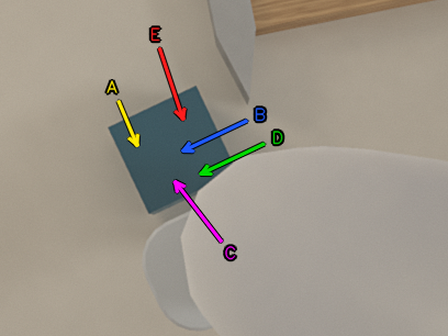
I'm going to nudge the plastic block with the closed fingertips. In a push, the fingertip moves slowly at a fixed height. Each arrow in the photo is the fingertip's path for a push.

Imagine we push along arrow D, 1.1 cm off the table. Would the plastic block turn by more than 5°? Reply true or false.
true
